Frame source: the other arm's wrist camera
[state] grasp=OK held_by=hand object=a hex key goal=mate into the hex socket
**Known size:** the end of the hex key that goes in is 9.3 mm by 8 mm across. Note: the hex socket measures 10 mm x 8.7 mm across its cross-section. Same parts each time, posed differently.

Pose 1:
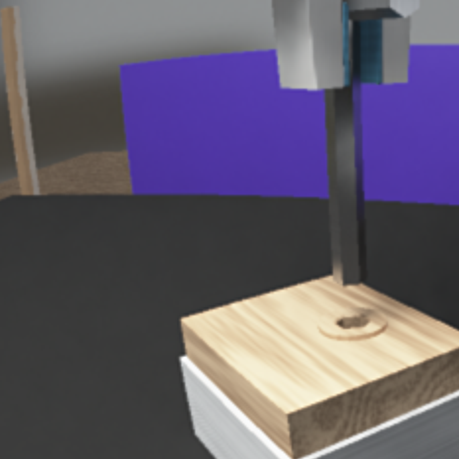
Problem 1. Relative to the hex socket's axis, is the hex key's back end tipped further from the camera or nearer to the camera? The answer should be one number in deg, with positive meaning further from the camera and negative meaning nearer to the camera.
0
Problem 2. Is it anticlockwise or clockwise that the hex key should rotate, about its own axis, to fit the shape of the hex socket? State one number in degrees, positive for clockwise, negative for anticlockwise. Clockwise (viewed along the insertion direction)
0
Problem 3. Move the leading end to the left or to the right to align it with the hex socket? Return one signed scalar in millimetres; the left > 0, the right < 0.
0.0
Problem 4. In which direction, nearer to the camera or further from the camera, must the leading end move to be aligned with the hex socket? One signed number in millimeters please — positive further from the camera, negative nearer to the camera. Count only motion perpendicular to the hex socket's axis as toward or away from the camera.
0.0
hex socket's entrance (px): x=352, y=320

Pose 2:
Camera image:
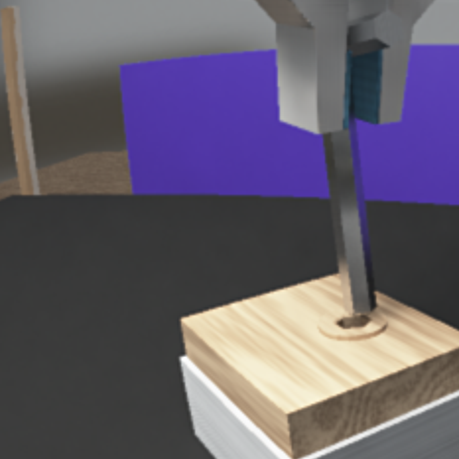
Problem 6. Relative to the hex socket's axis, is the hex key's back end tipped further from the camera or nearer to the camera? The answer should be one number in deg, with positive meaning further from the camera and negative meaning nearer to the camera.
7
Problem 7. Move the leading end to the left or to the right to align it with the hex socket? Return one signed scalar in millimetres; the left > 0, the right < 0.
2.6
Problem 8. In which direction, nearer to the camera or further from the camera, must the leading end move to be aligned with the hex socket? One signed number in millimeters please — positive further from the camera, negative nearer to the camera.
-1.6
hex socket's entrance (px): x=352, y=320

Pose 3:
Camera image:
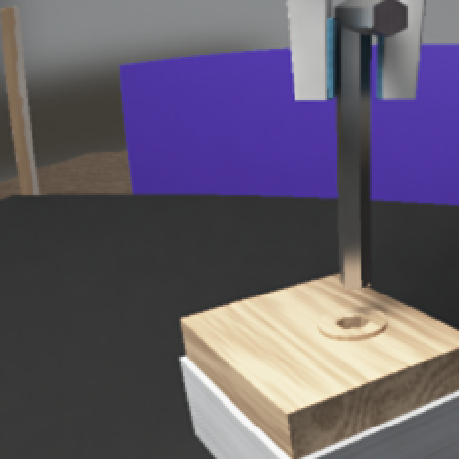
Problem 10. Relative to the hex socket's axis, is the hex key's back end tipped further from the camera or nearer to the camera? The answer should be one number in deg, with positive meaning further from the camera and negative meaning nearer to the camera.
-2
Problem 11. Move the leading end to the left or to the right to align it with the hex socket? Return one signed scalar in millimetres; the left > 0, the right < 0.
1.5
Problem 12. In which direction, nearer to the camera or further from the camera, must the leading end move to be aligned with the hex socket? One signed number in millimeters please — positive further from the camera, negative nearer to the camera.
-5.4
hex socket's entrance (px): x=352, y=320
